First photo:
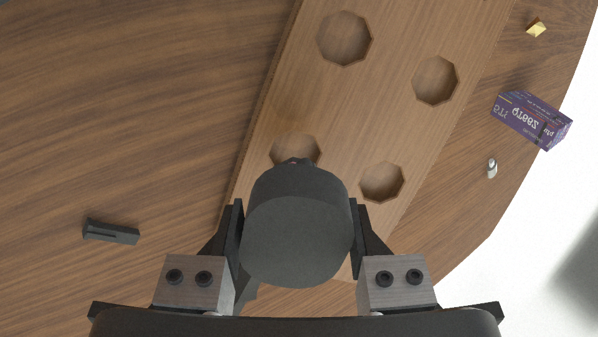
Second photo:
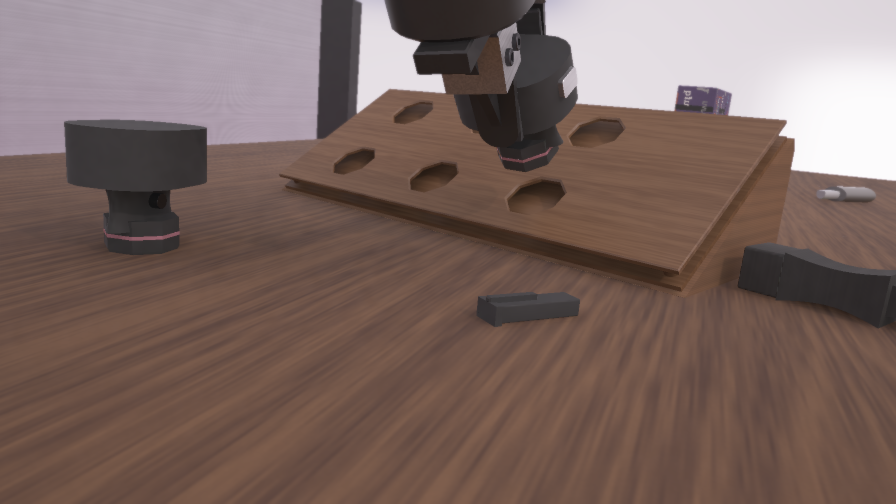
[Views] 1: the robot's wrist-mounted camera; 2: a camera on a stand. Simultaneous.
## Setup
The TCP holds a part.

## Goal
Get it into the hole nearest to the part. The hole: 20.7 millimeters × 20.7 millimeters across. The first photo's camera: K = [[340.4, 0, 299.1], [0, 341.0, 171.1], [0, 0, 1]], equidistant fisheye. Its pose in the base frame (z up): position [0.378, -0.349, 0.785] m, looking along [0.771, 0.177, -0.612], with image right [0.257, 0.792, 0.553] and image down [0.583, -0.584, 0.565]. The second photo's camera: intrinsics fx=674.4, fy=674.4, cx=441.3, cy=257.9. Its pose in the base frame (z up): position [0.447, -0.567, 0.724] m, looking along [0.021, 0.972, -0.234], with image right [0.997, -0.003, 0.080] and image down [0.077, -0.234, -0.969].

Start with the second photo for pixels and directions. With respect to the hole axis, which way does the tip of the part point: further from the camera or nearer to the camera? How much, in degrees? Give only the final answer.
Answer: Further, 5°
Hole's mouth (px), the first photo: [294, 154]
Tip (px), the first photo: [296, 179]
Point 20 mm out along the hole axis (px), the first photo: [296, 178]
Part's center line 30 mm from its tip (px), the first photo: [295, 233]
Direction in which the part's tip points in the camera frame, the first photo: [0.01, -0.54, 0.84]
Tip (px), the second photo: [528, 154]
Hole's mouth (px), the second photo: [534, 195]
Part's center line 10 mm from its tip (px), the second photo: [523, 130]
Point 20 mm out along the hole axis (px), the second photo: [521, 149]
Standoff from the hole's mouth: 18 mm
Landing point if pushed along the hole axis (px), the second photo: [539, 195]
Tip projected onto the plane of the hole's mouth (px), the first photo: [294, 158]
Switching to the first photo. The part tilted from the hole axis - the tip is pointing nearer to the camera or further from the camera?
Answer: Nearer
